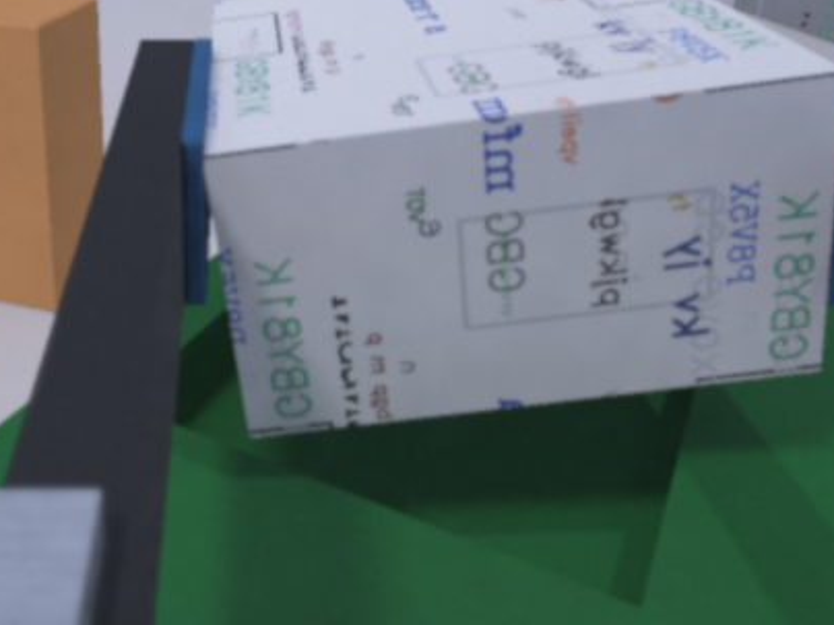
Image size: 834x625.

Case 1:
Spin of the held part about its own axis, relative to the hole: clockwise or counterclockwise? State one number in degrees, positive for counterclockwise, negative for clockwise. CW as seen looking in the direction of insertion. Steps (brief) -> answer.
Across its leading end, its midline runs from [247, 292] to [695, 236]
Matched to the hole, that would run from [273, 237] to [715, 300]
So it's rolled about 30° counterclockwise
Final answer: 30
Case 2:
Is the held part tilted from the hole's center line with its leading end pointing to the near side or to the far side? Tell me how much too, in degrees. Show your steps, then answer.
If it were straight, the held part would be seen about 62° from end-on
It's seen about 60° from end-on
Its rear end leans 62 - 60 = 2° to the near side, so its leading end points to the far side
Final answer: Far side, 2°
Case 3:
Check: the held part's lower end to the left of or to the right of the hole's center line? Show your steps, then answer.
Leading end at [468, 265], hole at [440, 354]
Gap along the axis ≈ 11.4 mm
Pushed straight in, it lands at [460, 338]
Its miss has a component of 18.8 px right
Scale that way ≈ 7.59 px/mm
Offset = 18.8 / 7.59 = 2.5 mm
Final answer: Right
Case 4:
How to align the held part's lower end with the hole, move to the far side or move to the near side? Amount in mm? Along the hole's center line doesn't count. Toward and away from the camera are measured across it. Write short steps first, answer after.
Leading end at [468, 265], hole at [440, 354]
Gap along the axis ≈ 11.4 mm
Pushed straight in, it lands at [460, 338]
Its miss has a component of 18.8 px to the far side
Scale that way ≈ 4.04 px/mm
Offset = 18.8 / 4.04 = 4.7 mm
Final answer: Near side, 4.7 mm
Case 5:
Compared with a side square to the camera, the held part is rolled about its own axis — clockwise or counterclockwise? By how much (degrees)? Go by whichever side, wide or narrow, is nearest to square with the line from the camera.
Counterclockwise, 10°
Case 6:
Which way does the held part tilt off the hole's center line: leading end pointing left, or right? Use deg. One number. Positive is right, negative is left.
8
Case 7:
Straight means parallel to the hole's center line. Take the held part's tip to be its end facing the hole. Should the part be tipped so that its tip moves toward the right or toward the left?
Its tip should move toward the left.
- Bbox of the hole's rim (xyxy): [119, 216, 713, 608]
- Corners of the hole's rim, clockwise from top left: [119, 402], [330, 216], [713, 313], [641, 608]
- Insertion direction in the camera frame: [-0.01, 0.93, 0.36]
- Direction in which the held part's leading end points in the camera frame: [0.14, 0.92, 0.36]
